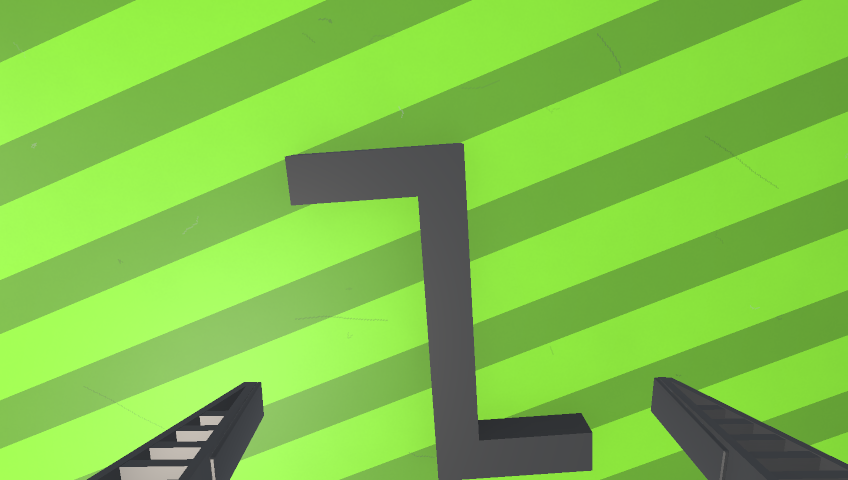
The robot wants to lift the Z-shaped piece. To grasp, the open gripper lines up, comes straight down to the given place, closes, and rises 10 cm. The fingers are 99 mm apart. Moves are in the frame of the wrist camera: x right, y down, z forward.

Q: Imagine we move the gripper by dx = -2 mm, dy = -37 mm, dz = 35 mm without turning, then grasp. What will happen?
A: It's held firmly, and lifts cleanly.

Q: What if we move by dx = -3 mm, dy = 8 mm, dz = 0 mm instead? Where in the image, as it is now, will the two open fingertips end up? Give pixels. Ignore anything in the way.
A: (249, 429) and (638, 424)

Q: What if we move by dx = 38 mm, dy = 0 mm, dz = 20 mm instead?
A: (412, 377) and (748, 373)
